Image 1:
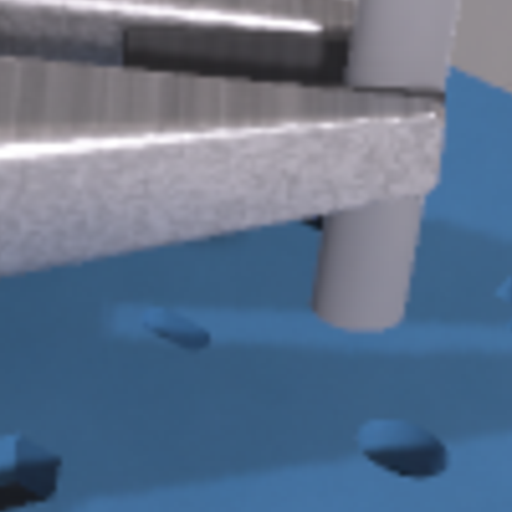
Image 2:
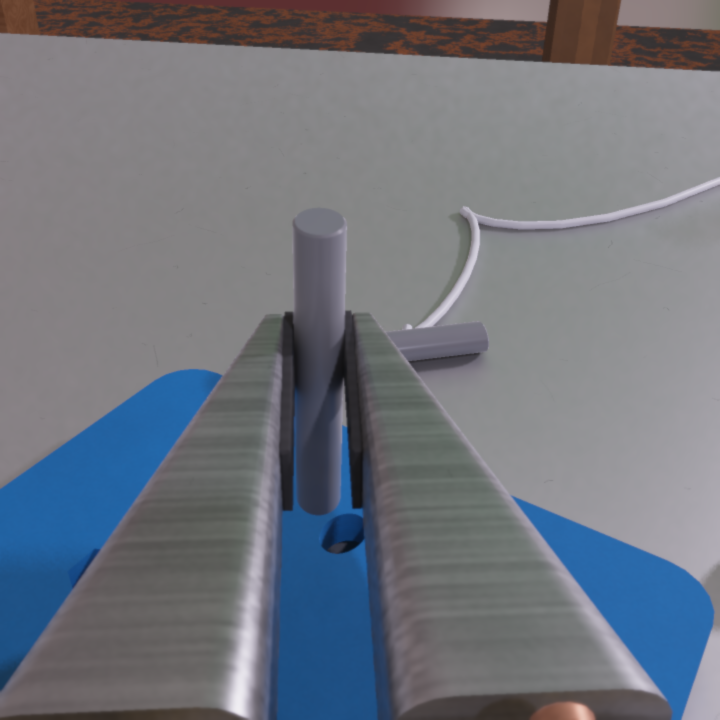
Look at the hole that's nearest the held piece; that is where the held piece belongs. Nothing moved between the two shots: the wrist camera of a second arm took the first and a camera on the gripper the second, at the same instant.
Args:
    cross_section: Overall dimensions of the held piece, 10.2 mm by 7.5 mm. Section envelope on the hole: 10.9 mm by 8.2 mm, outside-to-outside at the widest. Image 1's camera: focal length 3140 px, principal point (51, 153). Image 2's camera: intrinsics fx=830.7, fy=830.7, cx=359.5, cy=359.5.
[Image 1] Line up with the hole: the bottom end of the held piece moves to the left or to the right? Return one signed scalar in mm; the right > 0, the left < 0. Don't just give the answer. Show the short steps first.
Lower end at (356, 309), hole at (402, 448)
Gap along the axis ≈ 15.8 mm
Pushed straight in, it lands at (345, 416)
Its miss has a component of 61.0 px to the left
Scale that way ≈ 9.09 px/mm
Offset = 61.0 / 9.09 = 6.7 mm
=> 6.7

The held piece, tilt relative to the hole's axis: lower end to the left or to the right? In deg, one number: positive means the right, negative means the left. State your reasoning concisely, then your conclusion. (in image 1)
Lower end at (356, 309)
30 mm back along its center line: (393, 92)
If it were straight, that would be at (380, 87)
The difference has a component of 13.5 px to the right
At about 9.84 px/mm, that's 13.5 / 9.84 = 1.4 mm
Its rear end leans asin(1.4 / 30) = 3° that way, so its lower end points to the left
=> -3

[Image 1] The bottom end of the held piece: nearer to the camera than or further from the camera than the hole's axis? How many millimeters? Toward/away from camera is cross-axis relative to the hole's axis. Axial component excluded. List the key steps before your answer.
Image 1: lower end at (356, 309), hole at (402, 448)
Image 2: lower end at (318, 496), hole at (343, 533)
Let g be the gap along the axis, d the offset away from image 1's camera, and s the offset to the right in image 1
s ≈ -6.7 mm
In image 1 it looks 14.1 mm out along the axis: 0.73 g + 0.68 d + 0.01 s = 14.1
In image 2 it looks -4.3 mm across the axis (right is positive): -1.0 d + 0.07 s = -4.3
Solving: g = 15.8 mm, d = 3.8 mm
=> 3.8 mm further

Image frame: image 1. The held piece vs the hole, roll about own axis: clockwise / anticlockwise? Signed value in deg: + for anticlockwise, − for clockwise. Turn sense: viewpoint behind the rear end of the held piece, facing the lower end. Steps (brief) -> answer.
Across its lower end, its midline runs from (310, 305) to (402, 313)
Matched to the hole, that would run from (318, 288) to (395, 330)
So it's rolled about 35° anticlockwise
=> 35
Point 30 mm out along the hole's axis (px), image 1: (428, 238)
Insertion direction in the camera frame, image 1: [-0.02, 0.79, 0.62]
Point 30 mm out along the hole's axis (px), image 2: (343, 407)
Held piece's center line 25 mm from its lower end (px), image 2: (318, 373)
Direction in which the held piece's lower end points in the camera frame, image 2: [-0.03, 0.84, 0.54]
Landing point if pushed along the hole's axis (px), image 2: (319, 559)

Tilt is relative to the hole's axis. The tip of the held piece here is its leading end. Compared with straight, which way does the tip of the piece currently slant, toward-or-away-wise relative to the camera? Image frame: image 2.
Toward the camera
